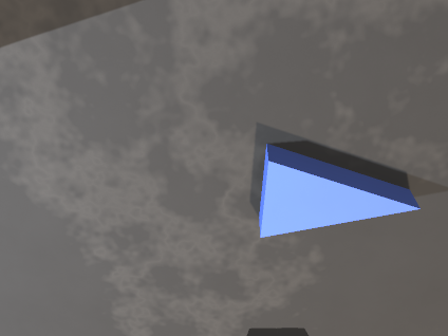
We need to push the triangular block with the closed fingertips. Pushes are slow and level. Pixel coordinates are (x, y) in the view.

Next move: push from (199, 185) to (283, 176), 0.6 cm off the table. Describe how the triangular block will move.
It slides, and turns clockwise by about 10° (seen from above).
